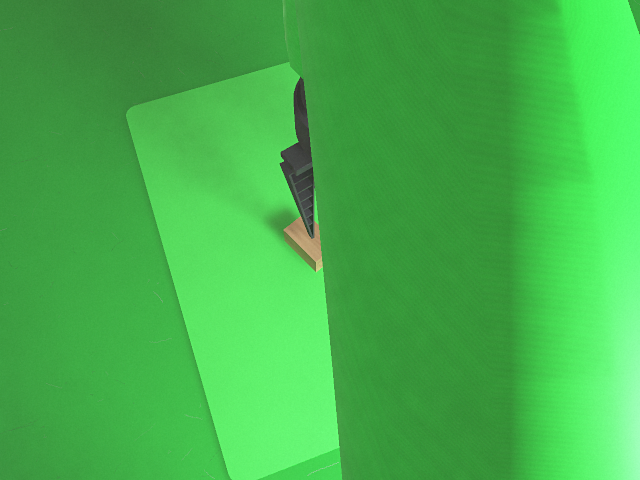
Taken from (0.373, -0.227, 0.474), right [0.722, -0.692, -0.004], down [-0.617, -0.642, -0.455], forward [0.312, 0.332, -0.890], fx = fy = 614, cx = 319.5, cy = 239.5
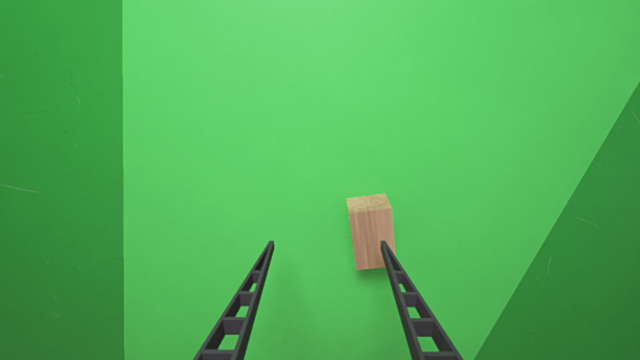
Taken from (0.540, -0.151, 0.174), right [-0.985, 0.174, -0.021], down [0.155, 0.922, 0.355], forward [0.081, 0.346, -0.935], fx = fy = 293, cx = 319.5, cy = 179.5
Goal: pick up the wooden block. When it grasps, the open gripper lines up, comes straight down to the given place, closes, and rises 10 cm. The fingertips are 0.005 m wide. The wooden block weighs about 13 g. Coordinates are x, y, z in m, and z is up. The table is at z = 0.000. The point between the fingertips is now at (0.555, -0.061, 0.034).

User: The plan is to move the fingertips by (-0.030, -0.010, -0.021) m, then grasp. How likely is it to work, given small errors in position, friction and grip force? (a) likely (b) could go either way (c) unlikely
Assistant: b

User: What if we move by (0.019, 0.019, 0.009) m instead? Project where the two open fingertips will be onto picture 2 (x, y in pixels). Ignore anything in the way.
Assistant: (245, 286) and (351, 286)

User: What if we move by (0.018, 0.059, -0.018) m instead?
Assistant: (272, 305) and (358, 305)
